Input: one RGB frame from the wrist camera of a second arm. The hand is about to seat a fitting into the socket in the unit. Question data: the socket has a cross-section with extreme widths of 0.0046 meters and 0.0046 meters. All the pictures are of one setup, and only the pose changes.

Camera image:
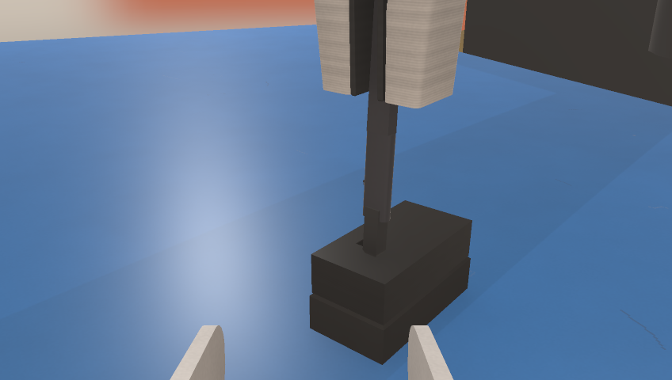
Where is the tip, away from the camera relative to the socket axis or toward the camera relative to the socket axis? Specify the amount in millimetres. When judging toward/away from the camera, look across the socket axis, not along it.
6.4 mm toward
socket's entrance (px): (368, 242)
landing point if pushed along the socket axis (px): (374, 254)

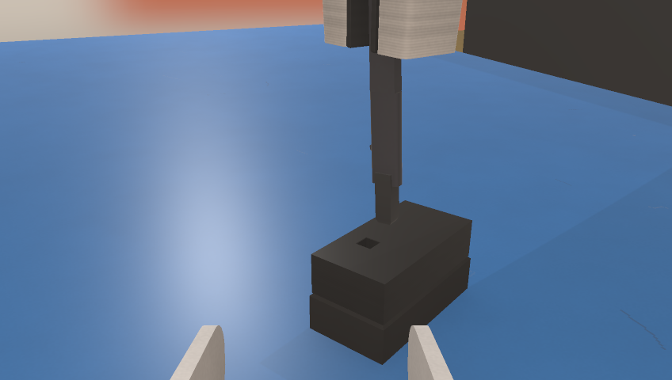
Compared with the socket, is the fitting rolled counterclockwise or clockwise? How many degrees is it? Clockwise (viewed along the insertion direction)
5° counterclockwise
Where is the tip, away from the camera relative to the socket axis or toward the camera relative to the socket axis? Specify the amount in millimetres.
9.2 mm toward
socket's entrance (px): (368, 242)
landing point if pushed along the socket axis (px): (385, 260)

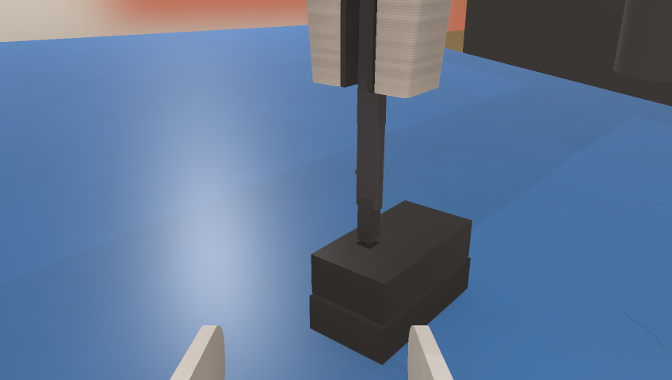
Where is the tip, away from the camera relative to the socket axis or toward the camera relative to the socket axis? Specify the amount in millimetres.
0.0 mm
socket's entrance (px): (368, 242)
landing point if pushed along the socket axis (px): (368, 242)

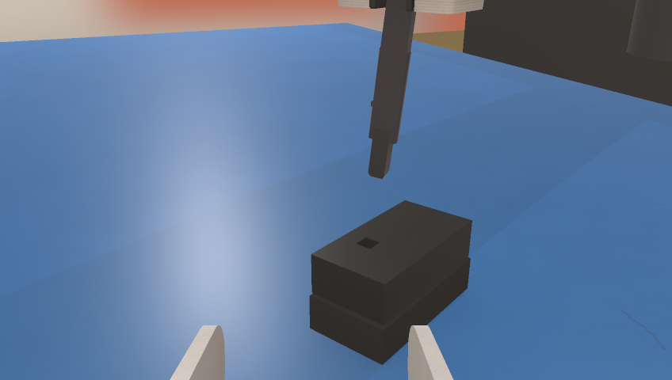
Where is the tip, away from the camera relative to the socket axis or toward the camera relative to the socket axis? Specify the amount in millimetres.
0.7 mm away
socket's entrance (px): (368, 242)
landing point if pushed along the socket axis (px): (376, 242)

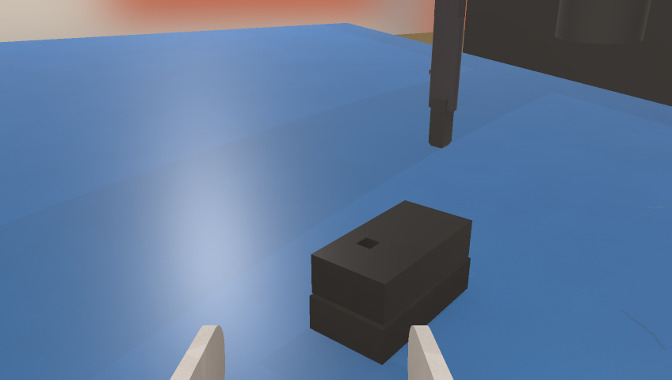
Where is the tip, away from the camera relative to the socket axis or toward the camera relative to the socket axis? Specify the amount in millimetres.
7.5 mm away
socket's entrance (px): (368, 242)
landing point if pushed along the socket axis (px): (433, 234)

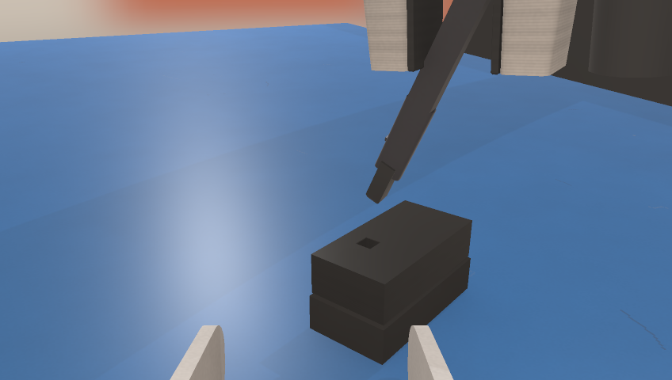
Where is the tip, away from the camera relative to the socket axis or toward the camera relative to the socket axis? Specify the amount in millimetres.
2.7 mm away
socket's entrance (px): (368, 242)
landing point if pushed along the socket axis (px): (373, 238)

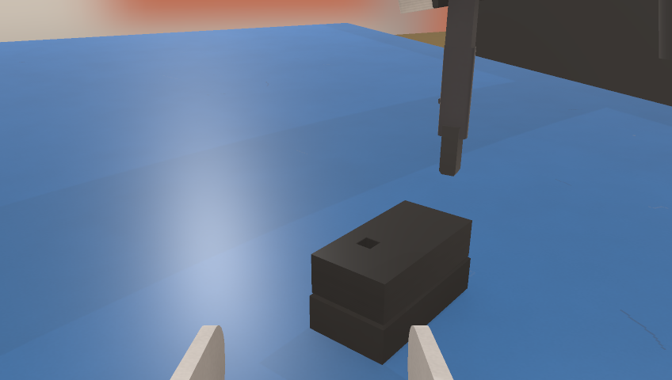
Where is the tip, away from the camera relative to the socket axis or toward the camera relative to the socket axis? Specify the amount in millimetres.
4.6 mm away
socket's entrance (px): (368, 242)
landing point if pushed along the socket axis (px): (443, 240)

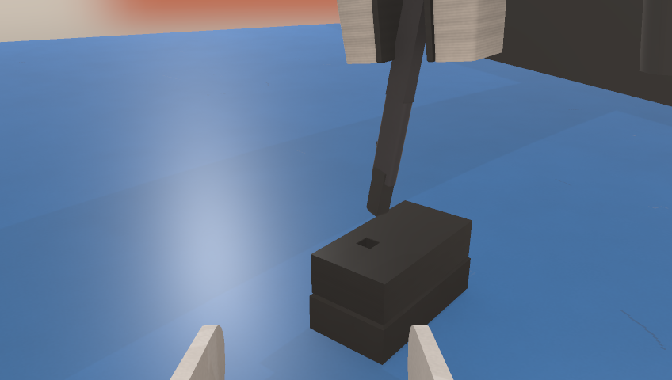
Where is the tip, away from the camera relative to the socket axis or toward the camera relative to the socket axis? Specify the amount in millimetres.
2.0 mm away
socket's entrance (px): (368, 242)
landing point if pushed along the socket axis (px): (376, 239)
